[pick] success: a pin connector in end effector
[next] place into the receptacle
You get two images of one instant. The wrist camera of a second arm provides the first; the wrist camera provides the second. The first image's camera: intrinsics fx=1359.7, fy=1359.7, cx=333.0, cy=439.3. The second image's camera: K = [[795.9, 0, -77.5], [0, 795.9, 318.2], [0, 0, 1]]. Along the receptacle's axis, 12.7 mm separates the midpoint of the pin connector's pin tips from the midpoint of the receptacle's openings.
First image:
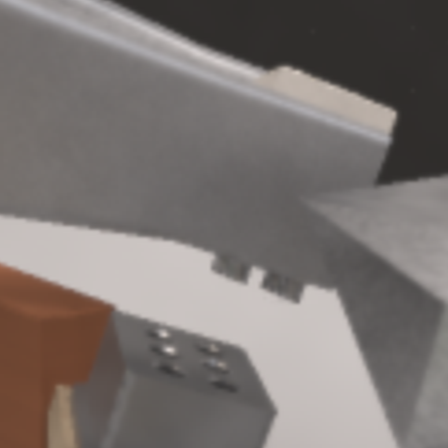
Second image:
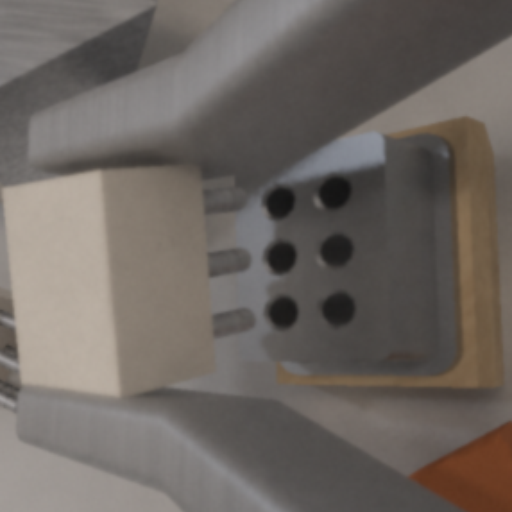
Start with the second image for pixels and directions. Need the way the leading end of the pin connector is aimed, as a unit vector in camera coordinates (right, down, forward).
[0.84, -0.14, 0.53]

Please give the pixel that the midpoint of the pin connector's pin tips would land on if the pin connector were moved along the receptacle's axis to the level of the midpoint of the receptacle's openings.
(270, 267)

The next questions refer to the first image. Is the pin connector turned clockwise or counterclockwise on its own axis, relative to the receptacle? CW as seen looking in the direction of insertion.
clockwise

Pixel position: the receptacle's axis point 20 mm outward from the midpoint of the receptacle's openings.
(236, 230)

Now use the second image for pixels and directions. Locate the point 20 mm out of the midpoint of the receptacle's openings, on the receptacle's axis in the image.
(216, 240)

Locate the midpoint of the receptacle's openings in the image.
(305, 253)

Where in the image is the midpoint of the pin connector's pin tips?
(215, 260)

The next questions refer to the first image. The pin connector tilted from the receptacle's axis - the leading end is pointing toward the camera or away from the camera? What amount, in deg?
11° toward

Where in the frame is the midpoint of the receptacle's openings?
(190, 358)

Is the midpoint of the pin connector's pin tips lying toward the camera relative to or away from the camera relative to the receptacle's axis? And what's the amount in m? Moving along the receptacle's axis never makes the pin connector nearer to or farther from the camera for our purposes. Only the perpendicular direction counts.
0.003 m away

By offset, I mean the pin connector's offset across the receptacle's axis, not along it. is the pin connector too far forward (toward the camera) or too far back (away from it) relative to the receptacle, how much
too far back, 3 mm

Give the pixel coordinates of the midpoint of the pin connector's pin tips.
(253, 286)

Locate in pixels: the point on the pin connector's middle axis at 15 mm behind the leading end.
(288, 187)

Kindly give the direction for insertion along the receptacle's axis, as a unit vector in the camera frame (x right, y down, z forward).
[-0.35, 0.89, 0.28]

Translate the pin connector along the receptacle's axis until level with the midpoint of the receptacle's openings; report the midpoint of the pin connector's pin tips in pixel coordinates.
(224, 366)

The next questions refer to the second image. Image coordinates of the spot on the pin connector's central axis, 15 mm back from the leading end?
(139, 273)

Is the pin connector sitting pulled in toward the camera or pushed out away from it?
Pushed out away from the camera, 5 mm.

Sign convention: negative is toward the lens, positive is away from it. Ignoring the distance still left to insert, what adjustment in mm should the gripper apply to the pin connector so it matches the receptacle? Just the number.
-5
